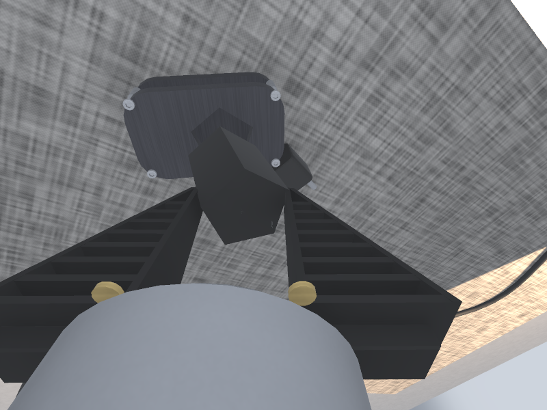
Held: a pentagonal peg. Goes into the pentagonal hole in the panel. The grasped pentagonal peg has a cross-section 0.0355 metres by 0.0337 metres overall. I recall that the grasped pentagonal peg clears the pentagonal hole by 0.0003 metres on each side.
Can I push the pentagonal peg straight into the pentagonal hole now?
Not yet. Swing the pentagonal peg's tail end 9.8° left and 6.1° away from the camera, pivoting on its leading end. Then slide it straight in.

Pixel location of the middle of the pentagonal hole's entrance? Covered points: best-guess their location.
(223, 138)

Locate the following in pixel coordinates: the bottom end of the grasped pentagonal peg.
(224, 160)

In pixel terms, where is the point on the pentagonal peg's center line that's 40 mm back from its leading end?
(242, 198)

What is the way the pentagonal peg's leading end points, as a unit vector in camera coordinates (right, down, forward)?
[-0.33, -0.53, 0.78]

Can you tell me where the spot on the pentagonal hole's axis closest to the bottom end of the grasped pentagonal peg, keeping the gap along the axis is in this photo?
(224, 160)

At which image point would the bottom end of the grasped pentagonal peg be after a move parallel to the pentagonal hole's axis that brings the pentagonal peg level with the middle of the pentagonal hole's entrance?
(223, 138)

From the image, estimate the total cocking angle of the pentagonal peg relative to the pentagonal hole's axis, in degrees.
11.5°
